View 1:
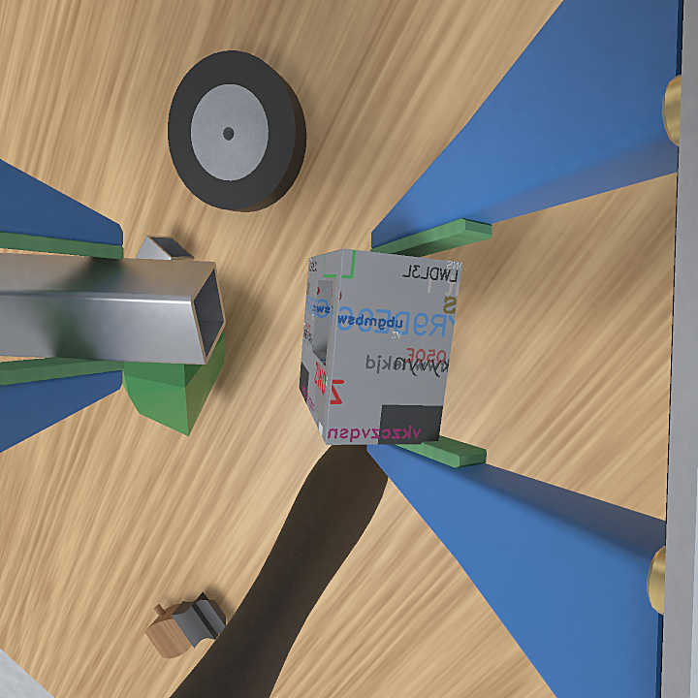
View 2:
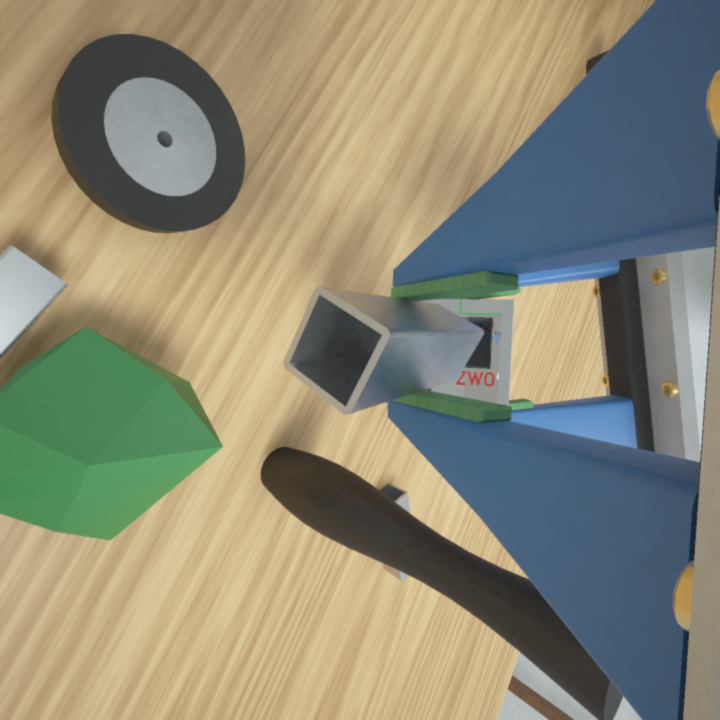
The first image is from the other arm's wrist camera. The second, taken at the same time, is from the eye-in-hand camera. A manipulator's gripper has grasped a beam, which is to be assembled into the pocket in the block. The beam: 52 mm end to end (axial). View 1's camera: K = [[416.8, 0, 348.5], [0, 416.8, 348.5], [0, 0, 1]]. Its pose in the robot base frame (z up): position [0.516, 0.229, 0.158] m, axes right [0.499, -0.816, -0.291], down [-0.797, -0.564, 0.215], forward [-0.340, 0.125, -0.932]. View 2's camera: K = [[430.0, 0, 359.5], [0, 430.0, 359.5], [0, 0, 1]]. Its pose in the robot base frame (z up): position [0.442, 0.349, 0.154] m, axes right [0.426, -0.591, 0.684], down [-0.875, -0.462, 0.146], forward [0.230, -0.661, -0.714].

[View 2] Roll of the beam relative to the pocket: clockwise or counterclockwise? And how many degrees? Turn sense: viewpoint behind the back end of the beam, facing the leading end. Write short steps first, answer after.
Across its leading end, its midline runs from (431, 366) to (459, 316)
Matched to the pocket, that would run from (444, 370) to (446, 312)
So it's rolled about 28° clockwise
=> 28° clockwise
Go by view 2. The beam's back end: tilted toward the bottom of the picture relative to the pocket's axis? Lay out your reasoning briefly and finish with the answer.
Leading end at (445, 341)
50 mm back along its center line: (339, 349)
If it were straight, that would be at (417, 334)
The difference has a component of 14.2 px toward the bottom of the picture
At about 6.61 px/mm, that's 14.2 / 6.61 = 2.1 mm
Its back end leans asin(2.1 / 50) = 2° that way, so its leading end points toward the top of the picture
=> yes
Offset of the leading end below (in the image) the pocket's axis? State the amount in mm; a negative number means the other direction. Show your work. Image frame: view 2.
Leading end at (445, 341), pocket at (465, 342)
Gap along the axis ≈ 21.1 mm
Pushed straight in, it lands at (450, 343)
Its miss has a component of 1.0 px toward the bottom of the picture
Scale that way ≈ 3.3 px/mm
Offset = 1.0 / 3.3 = 0.3 mm
=> 0.3
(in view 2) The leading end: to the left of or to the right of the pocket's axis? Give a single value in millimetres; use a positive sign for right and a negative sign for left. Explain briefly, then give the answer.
Leading end at (445, 341), pocket at (465, 342)
Gap along the axis ≈ 21.1 mm
Pushed straight in, it lands at (450, 343)
Its miss has a component of 14.3 px left
Scale that way ≈ 3.38 px/mm
Offset = 14.3 / 3.38 = 4.2 mm
=> -4.2
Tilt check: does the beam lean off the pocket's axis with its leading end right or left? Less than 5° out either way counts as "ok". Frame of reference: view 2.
right
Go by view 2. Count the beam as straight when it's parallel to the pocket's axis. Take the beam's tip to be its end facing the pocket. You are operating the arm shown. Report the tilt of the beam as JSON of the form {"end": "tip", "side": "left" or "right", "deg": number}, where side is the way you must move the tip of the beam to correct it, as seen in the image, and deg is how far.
{"end": "tip", "side": "left", "deg": 15}
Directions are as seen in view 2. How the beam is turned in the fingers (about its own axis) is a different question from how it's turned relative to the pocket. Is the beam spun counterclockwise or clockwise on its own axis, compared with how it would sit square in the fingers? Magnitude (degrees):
28° clockwise
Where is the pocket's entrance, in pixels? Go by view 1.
(321, 320)
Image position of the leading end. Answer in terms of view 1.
(210, 312)
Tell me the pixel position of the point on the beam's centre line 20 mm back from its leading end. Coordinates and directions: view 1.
(107, 308)
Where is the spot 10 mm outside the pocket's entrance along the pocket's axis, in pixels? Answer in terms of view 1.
(269, 316)
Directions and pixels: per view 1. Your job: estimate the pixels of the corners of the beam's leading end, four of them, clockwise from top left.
(214, 259), (226, 323), (205, 367), (189, 298)
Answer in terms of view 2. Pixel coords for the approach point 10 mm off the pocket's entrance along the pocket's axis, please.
(463, 341)
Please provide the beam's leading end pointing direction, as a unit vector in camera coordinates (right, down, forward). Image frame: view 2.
[0.51, -0.06, 0.86]
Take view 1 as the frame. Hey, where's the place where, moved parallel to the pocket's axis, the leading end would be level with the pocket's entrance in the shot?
(317, 320)
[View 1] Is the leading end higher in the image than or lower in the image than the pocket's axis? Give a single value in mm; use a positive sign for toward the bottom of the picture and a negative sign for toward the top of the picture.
0.1
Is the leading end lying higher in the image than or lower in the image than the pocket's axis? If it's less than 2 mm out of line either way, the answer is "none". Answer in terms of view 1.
none
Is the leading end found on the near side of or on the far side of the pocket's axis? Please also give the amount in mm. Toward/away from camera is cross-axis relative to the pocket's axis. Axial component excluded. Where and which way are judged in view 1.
4.3 mm to the far side
